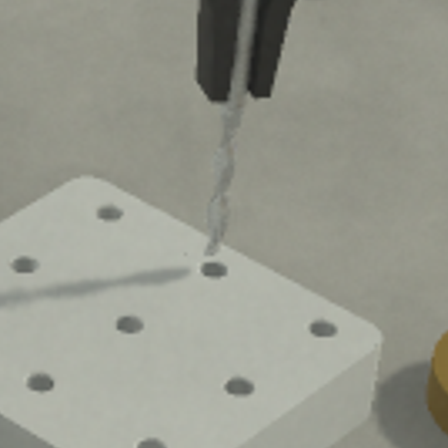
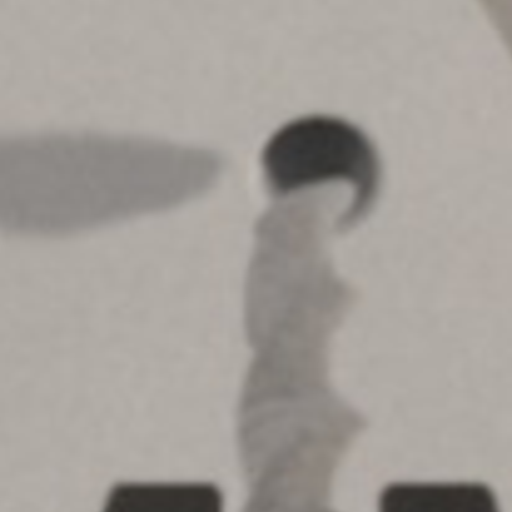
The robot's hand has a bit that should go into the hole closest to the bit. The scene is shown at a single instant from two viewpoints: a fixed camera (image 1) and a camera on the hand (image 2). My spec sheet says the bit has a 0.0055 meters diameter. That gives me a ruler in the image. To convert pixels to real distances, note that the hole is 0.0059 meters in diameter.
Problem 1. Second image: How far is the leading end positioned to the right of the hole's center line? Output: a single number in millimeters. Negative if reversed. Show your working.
Leading end at [304, 211], hole at [317, 174]
Gap along the axis ≈ 4.9 mm
Pushed straight in, it lands at [304, 177]
Its miss has a component of 12.5 px to the left
Scale that way ≈ 20.33 px/mm
Offset = 12.5 / 20.33 = 0.6 mm
Answer: -0.6

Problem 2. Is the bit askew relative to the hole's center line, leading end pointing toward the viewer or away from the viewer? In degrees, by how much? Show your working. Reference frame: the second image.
Leading end at [304, 211]
30 mm back along its center line: [302, 477]
If it were straight, that would be at [302, 477]
The difference has a component of 0.0 px away from the viewer
At about 23.29 px/mm, that's 0.0 / 23.29 = 0.0 mm
Its back end leans asin(0.0 / 30) = 0° that way
Answer: 0°

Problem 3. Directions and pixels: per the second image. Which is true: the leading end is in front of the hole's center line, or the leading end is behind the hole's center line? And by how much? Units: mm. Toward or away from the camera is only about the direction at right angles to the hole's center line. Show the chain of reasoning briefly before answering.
The second image: leading end at [304, 211], hole at [317, 174]
The first image: leading end at [212, 251], hole at [212, 268]
Let g be the gap along the axis, d the offset away from the second image's camera, and s the offset to the right in the second image
s ≈ -0.6 mm
In the second image it looks 1.8 mm out along the axis: 0.33 g + 0.94 d + 0.01 s = 1.8
In the first image it looks 3.8 mm out along the axis: 0.82 g - 0.51 d + 0.25 s = 3.8
Solving: g = 4.9 mm, d = 0.2 mm
Answer: behind, 0.2 mm

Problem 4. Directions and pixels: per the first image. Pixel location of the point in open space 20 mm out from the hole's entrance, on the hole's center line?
[222, 192]

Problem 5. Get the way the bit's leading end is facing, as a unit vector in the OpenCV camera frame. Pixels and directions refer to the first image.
[-0.04, 0.85, 0.52]

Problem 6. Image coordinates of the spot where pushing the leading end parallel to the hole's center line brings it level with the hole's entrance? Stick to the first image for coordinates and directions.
[210, 269]
